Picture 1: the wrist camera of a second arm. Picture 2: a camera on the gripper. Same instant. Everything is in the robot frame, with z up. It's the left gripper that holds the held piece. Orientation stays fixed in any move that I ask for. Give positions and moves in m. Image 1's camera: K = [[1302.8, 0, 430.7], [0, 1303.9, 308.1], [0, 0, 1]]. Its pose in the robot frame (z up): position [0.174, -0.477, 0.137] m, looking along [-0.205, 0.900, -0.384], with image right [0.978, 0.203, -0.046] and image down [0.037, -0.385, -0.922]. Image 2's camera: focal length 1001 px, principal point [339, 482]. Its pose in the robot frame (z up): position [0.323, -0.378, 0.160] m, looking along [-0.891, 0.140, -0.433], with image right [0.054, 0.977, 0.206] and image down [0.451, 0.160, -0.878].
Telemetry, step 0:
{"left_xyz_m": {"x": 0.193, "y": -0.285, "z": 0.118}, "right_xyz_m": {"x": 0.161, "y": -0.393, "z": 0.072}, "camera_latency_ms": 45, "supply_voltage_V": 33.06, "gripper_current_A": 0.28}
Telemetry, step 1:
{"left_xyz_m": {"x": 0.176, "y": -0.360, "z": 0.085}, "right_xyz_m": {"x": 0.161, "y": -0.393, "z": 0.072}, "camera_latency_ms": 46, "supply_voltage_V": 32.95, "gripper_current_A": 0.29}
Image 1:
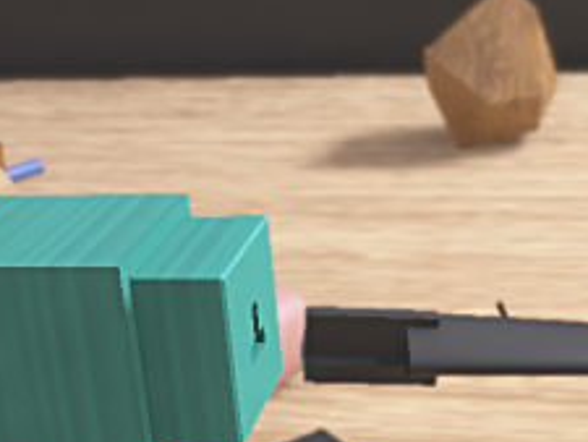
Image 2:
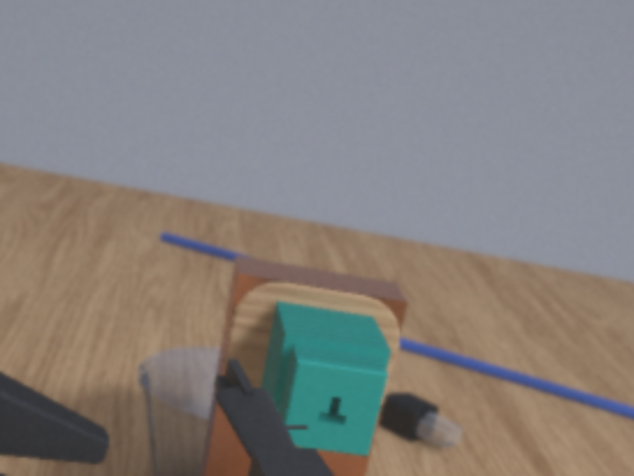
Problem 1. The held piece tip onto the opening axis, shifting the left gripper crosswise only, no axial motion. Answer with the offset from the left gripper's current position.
{"x": -0.002, "y": 0.024, "z": -0.010}
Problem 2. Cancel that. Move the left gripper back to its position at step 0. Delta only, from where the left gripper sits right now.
{"x": 0.017, "y": 0.075, "z": 0.033}
